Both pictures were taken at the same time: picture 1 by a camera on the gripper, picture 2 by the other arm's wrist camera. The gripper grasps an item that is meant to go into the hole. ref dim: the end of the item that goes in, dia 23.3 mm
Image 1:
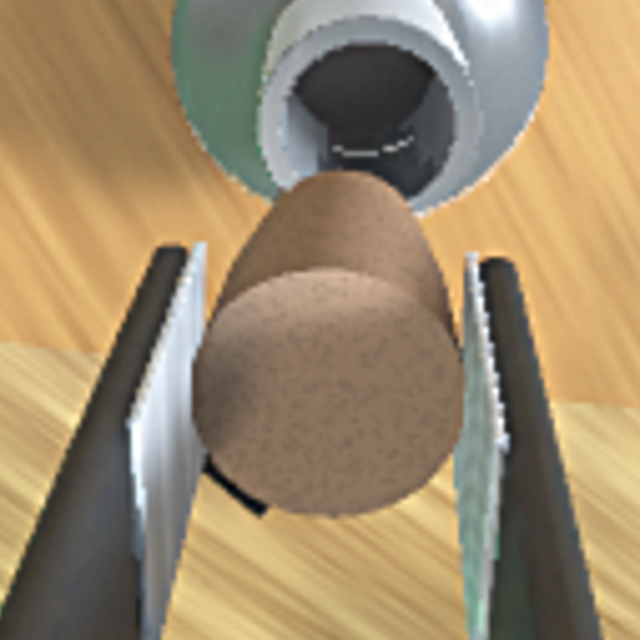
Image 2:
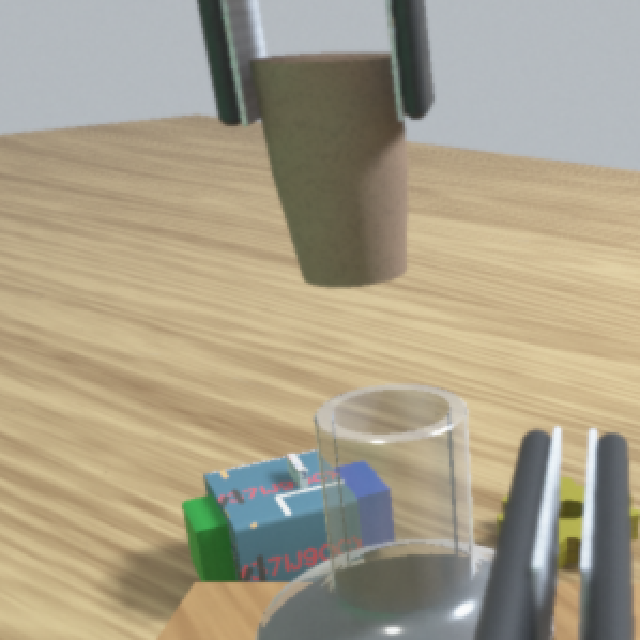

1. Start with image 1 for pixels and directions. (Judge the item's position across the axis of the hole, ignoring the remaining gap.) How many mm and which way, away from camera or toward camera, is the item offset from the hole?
5 mm away from the camera.

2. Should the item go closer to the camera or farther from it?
Closer

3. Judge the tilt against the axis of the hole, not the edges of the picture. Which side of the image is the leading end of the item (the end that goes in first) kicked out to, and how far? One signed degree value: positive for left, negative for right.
-2°

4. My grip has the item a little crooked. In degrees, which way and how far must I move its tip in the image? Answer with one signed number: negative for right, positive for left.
2°

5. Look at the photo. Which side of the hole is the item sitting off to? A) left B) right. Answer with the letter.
A

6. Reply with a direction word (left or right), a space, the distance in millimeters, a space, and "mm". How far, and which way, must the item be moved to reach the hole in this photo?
right 4 mm

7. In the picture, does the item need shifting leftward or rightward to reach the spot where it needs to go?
It needs shifting rightward.
